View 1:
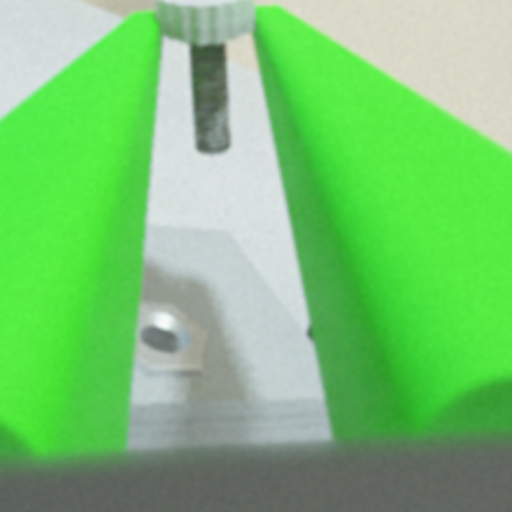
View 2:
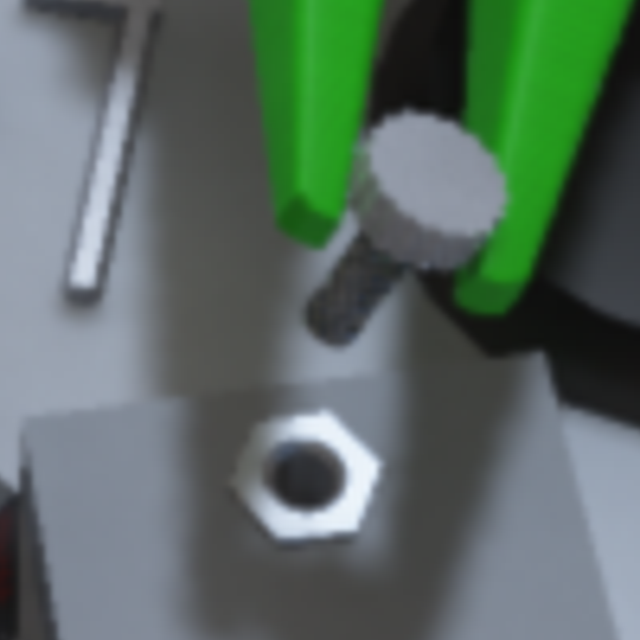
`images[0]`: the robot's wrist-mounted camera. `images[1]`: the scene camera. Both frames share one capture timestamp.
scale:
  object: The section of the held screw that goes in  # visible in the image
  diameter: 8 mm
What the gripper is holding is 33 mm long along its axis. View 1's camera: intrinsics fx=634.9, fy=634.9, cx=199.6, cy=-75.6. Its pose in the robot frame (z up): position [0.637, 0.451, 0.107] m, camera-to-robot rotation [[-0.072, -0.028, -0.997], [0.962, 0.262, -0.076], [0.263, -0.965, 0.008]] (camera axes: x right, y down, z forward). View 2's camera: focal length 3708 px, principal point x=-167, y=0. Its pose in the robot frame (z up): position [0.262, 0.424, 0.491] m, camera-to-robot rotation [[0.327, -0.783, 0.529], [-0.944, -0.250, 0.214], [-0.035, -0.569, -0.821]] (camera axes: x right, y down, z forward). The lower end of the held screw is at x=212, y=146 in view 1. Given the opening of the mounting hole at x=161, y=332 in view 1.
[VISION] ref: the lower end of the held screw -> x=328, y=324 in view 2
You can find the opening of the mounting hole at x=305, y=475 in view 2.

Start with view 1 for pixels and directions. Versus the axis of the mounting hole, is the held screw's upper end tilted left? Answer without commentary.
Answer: Yes
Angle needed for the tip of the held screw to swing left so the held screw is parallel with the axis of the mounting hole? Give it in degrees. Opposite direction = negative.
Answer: 16.6
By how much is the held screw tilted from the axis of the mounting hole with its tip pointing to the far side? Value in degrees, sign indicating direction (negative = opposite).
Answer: 14.0
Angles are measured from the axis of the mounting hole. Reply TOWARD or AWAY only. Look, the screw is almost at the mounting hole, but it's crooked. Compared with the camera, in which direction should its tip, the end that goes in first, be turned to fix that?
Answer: TOWARD
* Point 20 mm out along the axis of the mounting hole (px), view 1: x=187, y=237
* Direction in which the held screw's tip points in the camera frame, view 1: [0.05, 0.98, 0.19]
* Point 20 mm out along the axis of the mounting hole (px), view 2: x=315, y=406
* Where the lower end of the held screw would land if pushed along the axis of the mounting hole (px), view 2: x=307, y=466
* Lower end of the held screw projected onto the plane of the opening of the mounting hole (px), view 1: x=161, y=336
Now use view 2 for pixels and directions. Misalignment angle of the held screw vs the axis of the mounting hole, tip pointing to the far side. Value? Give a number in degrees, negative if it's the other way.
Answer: -11.1
